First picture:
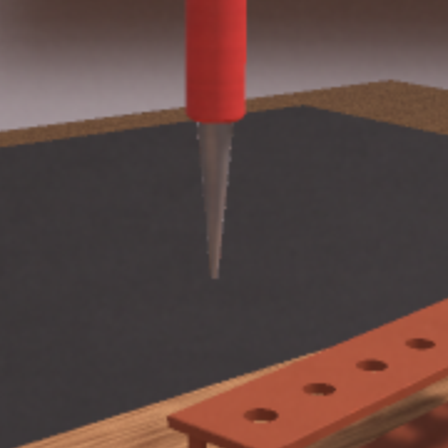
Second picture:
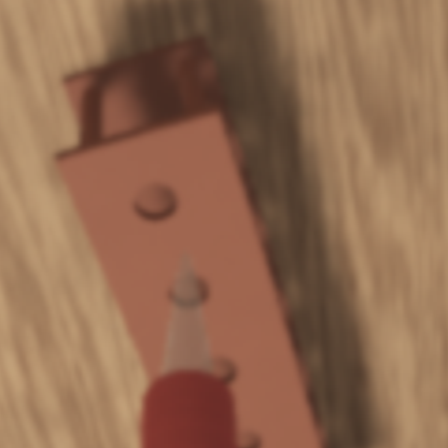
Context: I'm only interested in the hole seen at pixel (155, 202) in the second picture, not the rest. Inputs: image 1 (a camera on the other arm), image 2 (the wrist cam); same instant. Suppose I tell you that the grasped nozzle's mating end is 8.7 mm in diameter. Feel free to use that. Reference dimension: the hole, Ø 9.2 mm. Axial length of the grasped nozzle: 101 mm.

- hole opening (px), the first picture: (260, 415)
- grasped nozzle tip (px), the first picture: (214, 277)
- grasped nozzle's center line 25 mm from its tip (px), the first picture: (214, 177)
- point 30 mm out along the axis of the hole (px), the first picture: (261, 306)
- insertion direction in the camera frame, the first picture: [0.00, 0.91, 0.41]
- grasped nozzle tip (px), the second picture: (185, 256)
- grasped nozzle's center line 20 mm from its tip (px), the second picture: (187, 324)
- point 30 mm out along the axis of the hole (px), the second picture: (160, 283)
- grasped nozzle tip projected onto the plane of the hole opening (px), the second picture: (175, 154)
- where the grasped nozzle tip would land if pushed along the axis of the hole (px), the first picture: (215, 418)
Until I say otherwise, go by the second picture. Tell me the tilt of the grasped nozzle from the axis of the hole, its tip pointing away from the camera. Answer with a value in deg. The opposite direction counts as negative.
0
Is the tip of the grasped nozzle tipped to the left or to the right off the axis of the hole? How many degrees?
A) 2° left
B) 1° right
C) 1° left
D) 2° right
D
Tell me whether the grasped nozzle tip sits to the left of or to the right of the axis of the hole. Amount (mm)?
4.8 mm right
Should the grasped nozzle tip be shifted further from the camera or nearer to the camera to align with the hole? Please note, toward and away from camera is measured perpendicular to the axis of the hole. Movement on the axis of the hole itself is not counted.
further
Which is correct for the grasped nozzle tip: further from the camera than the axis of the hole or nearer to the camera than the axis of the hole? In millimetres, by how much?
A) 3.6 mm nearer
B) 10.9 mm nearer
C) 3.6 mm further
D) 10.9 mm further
B
